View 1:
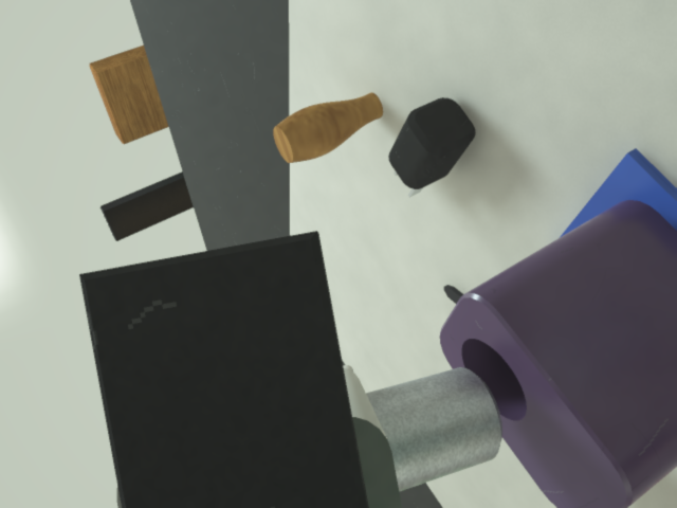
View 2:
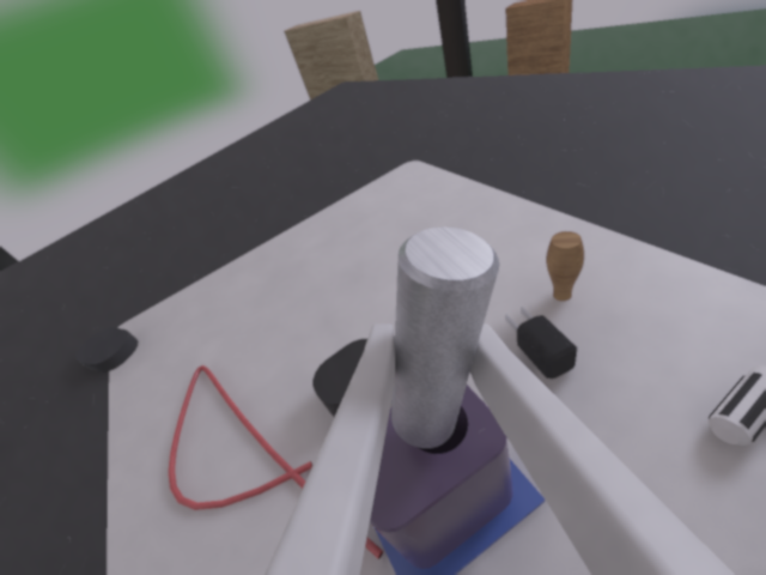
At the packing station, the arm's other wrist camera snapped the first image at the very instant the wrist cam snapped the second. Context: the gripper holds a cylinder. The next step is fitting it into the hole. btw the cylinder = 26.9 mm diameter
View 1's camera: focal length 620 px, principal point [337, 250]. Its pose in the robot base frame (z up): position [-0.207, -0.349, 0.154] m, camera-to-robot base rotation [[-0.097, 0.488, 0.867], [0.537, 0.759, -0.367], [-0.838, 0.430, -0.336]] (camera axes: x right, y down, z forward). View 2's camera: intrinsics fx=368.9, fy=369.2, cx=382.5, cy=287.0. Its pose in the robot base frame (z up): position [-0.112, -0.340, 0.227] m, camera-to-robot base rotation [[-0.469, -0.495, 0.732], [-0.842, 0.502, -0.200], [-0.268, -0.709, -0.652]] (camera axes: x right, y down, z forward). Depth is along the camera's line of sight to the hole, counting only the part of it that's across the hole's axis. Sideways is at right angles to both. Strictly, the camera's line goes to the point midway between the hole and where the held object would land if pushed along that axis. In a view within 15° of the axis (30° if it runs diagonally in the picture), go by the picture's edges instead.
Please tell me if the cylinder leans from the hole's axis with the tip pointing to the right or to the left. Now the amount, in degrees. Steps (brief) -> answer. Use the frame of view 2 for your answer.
Tip at [422, 418]
50 mm back along its center line: [434, 344]
If it were straight, that would be at [393, 348]
The difference has a component of 39.2 px to the right
At about 2.96 px/mm, that's 39.2 / 2.96 = 13.2 mm
Its tail end leans asin(13.2 / 50) = 15° that way, so its tip points to the left
Answer: 15 degrees left

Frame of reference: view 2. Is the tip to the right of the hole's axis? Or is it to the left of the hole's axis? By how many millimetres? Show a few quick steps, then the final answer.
Tip at [422, 418], hole at [437, 423]
Gap along the axis ≈ 9.8 mm
Pushed straight in, it lands at [427, 429]
Its miss has a component of 11.5 px to the left
Scale that way ≈ 2.24 px/mm
Offset = 11.5 / 2.24 = 5.1 mm
Answer: 5.1 mm left

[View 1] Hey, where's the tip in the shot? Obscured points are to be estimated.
[477, 411]

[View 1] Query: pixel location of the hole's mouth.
[492, 379]

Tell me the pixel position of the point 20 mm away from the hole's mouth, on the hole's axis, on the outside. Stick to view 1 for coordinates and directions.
[439, 414]

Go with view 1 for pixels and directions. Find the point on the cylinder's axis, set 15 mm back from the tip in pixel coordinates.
[432, 425]

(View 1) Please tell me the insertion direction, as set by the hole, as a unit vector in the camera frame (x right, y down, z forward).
[0.84, -0.43, 0.34]

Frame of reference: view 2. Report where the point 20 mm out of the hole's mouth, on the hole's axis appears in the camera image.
[428, 400]

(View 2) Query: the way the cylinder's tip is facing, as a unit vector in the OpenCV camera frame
[0.00, 0.74, 0.68]

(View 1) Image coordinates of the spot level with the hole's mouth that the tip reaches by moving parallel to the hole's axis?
[503, 394]
